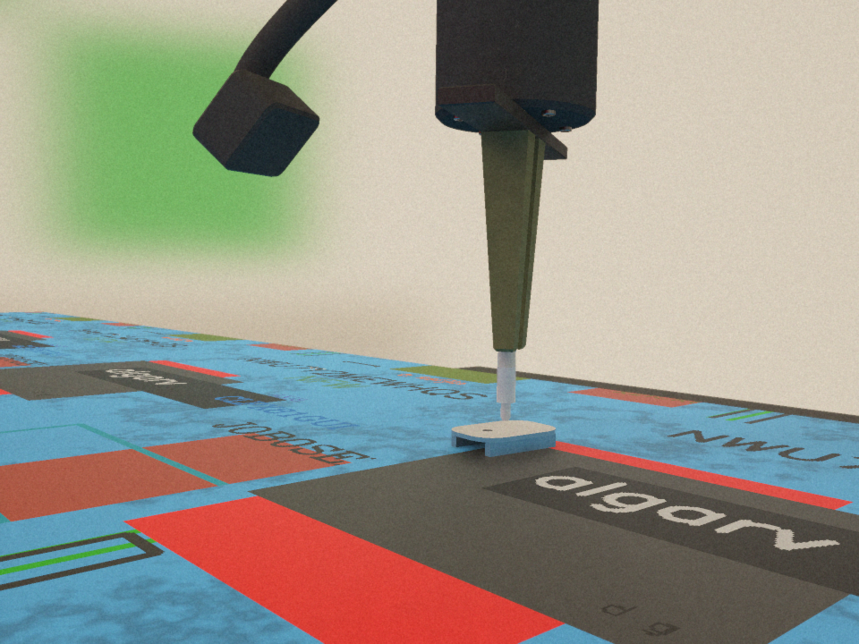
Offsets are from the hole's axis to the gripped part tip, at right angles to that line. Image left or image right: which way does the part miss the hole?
Image right
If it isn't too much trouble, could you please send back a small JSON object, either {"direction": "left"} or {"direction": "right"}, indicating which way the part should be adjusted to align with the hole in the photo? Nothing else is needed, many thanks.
{"direction": "left"}
